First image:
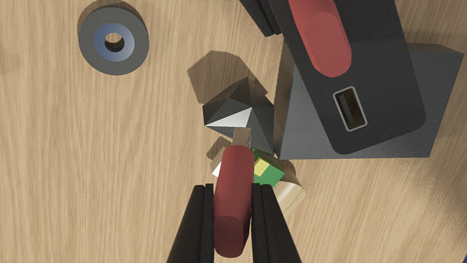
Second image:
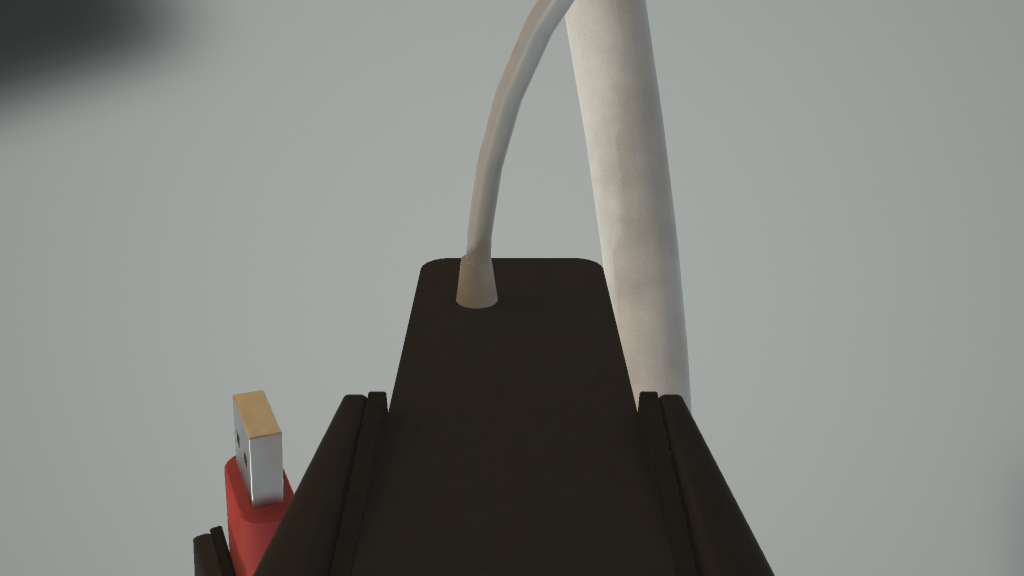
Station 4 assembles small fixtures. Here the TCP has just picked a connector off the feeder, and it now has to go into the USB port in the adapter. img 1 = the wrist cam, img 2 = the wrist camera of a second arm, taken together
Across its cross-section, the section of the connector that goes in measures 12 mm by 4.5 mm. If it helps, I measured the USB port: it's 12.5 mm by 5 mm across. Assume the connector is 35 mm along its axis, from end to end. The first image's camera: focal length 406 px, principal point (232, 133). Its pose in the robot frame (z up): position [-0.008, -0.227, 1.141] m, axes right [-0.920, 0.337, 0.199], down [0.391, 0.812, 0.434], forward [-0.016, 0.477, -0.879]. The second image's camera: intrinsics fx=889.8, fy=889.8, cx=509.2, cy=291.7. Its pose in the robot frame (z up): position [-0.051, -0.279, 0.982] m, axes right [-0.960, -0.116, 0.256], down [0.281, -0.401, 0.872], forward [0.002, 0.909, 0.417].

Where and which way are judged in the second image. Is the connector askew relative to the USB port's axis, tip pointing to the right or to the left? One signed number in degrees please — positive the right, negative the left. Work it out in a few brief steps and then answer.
Tip at (256, 412)
20 mm back along its center line: (261, 525)
If it were straight, that would be at (272, 525)
The difference has a component of 11.1 px to the left
At about 6.87 px/mm, that's 11.1 / 6.87 = 1.6 mm
Its tail end leans asin(1.6 / 20) = 5° that way, so its tip points to the right
Final answer: 5

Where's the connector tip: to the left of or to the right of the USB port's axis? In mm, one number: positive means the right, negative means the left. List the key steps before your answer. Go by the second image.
Tip at (256, 412), USB port at (478, 399)
Gap along the axis ≈ 0.5 mm
Pushed straight in, it lands at (255, 409)
Its miss has a component of 222.9 px to the left
Scale that way ≈ 7.13 px/mm
Offset = 222.9 / 7.13 = 31.3 mm
Final answer: -31.3

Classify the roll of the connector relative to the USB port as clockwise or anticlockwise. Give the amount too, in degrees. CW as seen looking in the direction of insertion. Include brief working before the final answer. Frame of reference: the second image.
Across its tip, its midline runs from (240, 415) to (272, 409)
Matched to the USB port, that would run from (240, 411) to (272, 413)
So it's rolled about 26° clockwise
Final answer: clockwise, 26°

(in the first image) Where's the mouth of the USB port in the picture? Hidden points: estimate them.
(350, 109)

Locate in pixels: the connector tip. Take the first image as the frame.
(242, 144)

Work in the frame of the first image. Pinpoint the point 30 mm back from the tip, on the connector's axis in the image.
(231, 220)

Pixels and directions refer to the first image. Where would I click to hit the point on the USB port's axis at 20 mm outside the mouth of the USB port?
(368, 151)

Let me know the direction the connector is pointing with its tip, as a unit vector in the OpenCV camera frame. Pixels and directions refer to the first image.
[0.11, -0.56, 0.82]

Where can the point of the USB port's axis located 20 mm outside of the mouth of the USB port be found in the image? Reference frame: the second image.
(480, 511)

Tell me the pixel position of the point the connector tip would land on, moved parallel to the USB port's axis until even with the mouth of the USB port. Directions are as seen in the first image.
(242, 143)

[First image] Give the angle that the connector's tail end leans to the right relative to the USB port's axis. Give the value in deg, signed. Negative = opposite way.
-5

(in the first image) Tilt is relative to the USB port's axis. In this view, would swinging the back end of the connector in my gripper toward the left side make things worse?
Yes

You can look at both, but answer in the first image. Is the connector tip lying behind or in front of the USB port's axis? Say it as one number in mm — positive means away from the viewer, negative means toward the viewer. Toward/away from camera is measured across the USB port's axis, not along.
4.6

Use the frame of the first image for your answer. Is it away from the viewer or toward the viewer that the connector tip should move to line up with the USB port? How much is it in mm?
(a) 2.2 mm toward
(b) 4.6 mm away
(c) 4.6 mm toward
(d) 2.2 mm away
c

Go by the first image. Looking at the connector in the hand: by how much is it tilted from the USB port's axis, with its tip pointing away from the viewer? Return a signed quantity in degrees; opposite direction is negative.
-1
